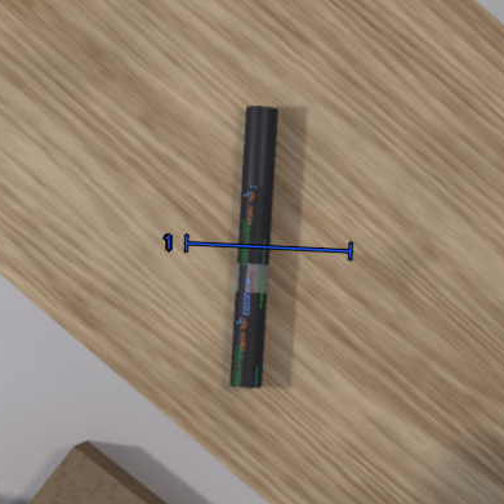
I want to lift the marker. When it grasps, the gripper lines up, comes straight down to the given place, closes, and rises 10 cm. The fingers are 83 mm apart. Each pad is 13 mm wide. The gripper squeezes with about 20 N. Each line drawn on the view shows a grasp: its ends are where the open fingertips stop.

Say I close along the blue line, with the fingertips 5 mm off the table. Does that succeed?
Yes
